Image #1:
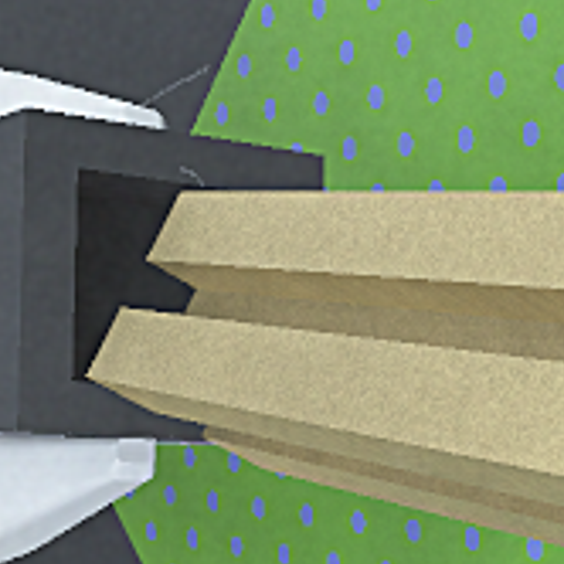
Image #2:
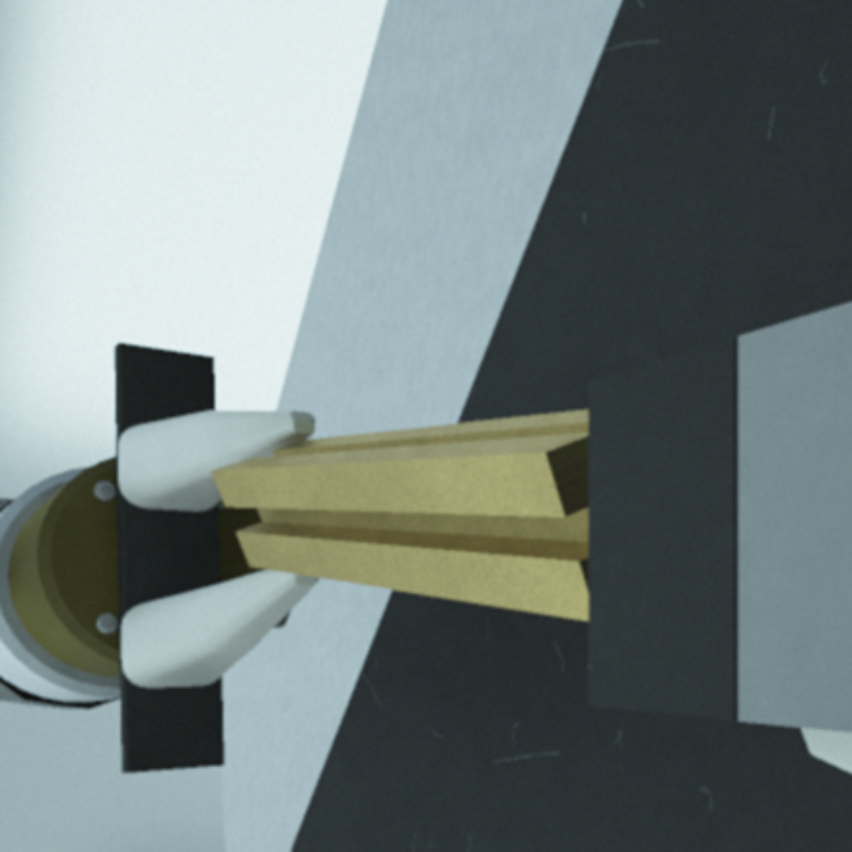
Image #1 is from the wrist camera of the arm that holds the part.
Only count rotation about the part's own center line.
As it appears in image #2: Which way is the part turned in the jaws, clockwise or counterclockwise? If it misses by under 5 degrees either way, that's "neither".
Counterclockwise
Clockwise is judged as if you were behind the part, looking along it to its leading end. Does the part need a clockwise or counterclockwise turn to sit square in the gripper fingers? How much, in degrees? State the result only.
Counterclockwise, 23 degrees
